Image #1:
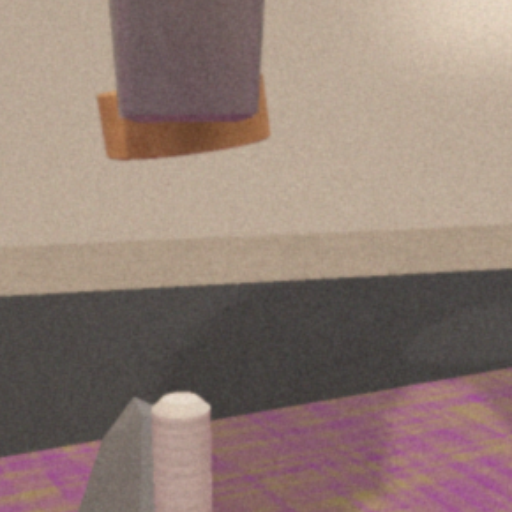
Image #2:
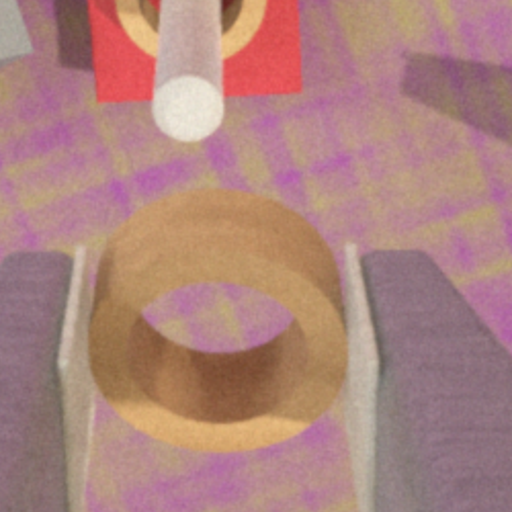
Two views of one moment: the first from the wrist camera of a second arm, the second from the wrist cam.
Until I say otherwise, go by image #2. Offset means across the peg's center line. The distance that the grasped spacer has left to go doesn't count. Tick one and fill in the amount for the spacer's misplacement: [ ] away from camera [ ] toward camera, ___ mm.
Toward camera, 2.2 mm
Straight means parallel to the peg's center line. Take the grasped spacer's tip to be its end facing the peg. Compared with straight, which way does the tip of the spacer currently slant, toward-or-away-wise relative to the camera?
Toward the camera
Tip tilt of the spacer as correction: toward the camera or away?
As correction, the tip should be tilted 7.0° away from the camera.
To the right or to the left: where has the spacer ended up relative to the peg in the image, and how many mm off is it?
To the right, 3.3 mm
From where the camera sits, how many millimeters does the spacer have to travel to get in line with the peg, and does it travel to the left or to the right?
3.3 mm, to the left
